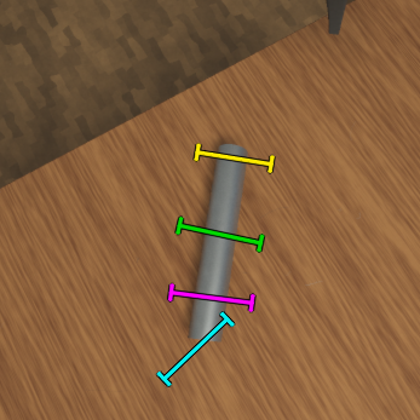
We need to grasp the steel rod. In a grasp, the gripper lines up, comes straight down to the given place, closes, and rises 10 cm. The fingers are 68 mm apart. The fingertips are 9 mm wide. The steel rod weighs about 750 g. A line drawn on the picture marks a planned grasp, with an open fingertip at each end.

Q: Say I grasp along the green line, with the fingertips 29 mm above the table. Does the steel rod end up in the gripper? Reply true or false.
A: false
